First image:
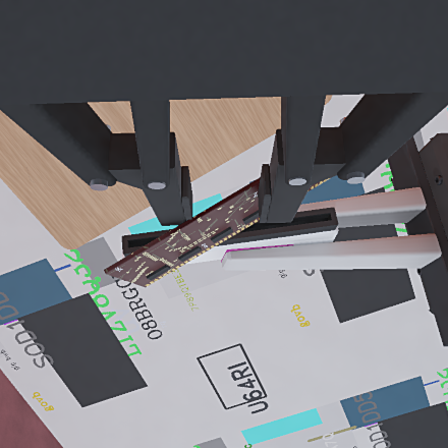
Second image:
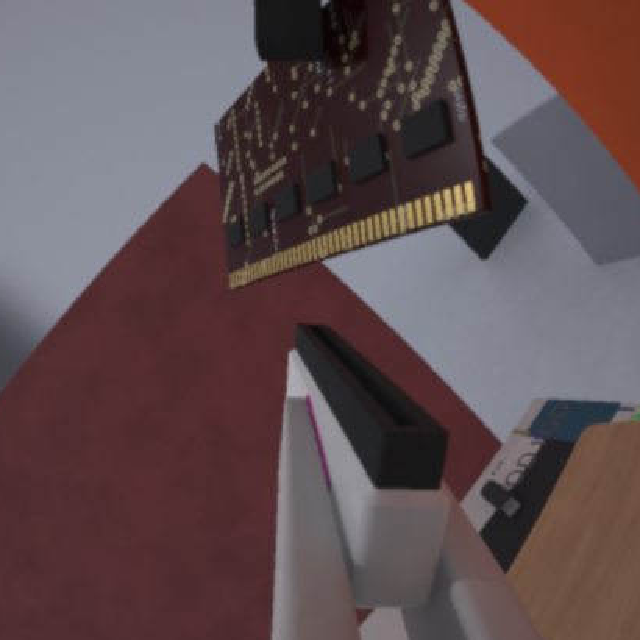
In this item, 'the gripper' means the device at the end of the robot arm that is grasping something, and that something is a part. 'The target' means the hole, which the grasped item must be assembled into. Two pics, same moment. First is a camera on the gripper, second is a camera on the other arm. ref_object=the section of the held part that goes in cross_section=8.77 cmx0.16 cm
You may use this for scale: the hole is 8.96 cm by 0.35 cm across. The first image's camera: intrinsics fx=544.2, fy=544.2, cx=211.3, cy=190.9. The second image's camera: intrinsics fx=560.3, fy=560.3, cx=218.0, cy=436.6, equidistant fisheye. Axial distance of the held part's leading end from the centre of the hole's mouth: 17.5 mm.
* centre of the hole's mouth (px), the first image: (230, 230)
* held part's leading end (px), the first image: (238, 230)
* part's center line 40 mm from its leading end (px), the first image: (223, 206)
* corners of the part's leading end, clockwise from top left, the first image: (148, 281), (326, 176), (329, 179), (150, 285)
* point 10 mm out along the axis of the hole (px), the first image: (230, 222)
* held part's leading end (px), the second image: (314, 262)
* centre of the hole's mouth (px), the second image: (342, 355)
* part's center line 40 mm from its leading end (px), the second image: (291, 68)
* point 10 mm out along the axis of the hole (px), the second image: (346, 303)
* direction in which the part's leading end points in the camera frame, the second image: [0.09, 0.98, 0.16]
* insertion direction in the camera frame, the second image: [-0.03, 0.95, 0.33]
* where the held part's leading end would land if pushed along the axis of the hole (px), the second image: (309, 355)
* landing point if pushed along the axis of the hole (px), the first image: (237, 244)

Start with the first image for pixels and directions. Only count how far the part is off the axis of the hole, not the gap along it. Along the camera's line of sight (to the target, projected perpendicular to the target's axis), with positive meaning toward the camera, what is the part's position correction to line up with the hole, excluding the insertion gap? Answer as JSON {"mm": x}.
{"mm": -6.3}

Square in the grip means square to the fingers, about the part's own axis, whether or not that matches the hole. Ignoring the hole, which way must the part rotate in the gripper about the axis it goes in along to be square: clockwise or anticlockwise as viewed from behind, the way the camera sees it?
clockwise

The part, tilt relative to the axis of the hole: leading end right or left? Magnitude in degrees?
right, 8°

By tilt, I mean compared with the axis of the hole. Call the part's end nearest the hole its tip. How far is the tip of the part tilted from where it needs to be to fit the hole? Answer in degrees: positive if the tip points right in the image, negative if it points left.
+8°

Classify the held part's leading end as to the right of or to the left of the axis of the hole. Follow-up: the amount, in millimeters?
right, 3.5 mm

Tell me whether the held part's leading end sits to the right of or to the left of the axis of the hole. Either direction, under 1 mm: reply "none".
right

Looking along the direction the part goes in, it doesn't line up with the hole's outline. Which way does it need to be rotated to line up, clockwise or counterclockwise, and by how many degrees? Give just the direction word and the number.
clockwise 21

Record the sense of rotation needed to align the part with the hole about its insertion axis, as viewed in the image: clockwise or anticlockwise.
clockwise

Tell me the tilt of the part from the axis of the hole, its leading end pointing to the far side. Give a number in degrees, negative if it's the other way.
+9

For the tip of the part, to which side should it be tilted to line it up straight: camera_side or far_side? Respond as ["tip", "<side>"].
["tip", "camera_side"]

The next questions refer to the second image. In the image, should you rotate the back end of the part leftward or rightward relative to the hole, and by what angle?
Rightward, 8°
